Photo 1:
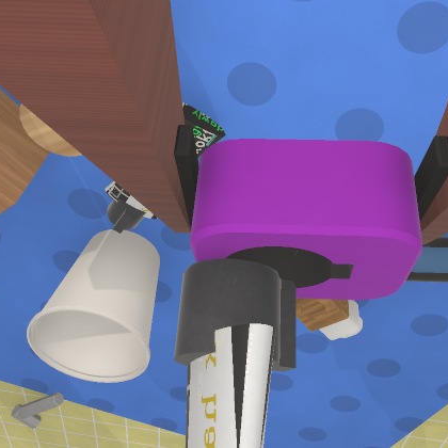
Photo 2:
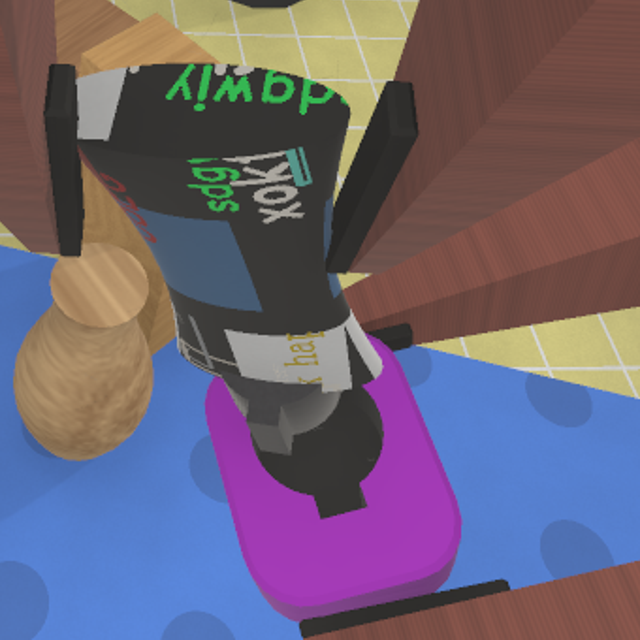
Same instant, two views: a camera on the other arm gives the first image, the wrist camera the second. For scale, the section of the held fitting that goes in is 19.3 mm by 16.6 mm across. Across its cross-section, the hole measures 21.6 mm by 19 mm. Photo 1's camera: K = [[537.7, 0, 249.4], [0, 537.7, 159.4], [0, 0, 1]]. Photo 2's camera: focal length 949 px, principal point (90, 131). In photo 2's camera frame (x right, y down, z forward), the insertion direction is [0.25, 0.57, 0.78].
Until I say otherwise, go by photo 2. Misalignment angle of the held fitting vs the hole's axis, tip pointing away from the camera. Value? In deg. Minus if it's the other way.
0.8
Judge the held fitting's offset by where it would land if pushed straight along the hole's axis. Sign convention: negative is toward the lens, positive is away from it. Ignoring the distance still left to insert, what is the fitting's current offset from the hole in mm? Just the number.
7.6
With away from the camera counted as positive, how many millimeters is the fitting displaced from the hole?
7.6 mm
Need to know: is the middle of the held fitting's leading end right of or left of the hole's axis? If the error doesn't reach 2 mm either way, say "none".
left
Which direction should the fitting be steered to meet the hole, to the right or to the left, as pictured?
It should be steered to the right.
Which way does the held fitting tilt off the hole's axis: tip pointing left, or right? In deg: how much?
right, 2.3 degrees
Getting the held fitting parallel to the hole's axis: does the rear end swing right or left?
right
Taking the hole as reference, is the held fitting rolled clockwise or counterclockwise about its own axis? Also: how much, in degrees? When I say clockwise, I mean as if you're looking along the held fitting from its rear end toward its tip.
clockwise, 25.0 degrees
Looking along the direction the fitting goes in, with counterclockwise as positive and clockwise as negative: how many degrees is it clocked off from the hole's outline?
-25.0°
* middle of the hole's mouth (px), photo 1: (278, 269)
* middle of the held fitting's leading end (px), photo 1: (232, 274)
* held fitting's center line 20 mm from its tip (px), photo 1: (224, 402)
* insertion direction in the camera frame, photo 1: [0.06, -0.84, 0.54]
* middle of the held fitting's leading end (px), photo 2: (285, 381)
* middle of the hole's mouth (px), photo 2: (315, 428)
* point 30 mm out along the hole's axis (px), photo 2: (300, 348)
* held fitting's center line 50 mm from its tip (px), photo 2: (228, 223)
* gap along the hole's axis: 0.5 mm
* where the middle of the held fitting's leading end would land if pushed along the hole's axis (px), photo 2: (286, 382)
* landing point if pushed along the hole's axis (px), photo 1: (232, 272)
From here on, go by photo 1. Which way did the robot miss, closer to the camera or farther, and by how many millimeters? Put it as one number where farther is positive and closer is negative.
+2.4 mm
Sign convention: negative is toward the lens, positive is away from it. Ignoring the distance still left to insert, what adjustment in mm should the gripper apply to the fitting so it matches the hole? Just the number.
-2.4
